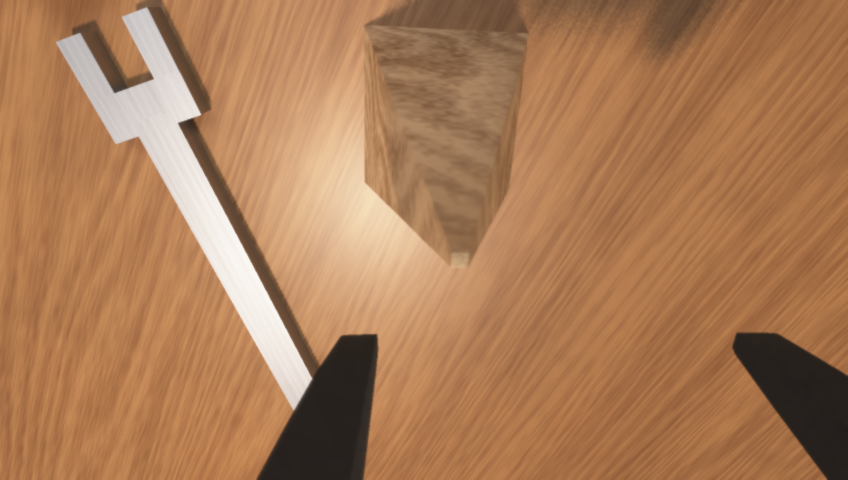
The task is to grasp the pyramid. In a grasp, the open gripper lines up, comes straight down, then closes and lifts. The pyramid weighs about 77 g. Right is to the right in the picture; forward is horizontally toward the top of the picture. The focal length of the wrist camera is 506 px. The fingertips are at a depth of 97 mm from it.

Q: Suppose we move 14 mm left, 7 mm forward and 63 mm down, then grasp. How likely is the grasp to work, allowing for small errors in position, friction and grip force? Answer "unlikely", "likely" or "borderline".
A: likely

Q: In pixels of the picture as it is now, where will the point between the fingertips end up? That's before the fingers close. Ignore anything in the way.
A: (464, 191)

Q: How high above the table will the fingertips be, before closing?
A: 45 mm

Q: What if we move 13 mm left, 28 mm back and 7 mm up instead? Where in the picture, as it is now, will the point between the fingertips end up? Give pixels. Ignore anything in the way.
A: (485, 474)

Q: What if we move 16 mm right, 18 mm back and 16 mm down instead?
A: (600, 361)

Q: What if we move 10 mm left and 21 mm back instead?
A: (496, 421)

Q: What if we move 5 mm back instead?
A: (552, 360)

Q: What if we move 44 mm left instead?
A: (325, 339)

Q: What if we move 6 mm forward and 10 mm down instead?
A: (547, 284)

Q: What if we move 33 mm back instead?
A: (538, 463)

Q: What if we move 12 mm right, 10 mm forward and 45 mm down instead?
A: (566, 205)
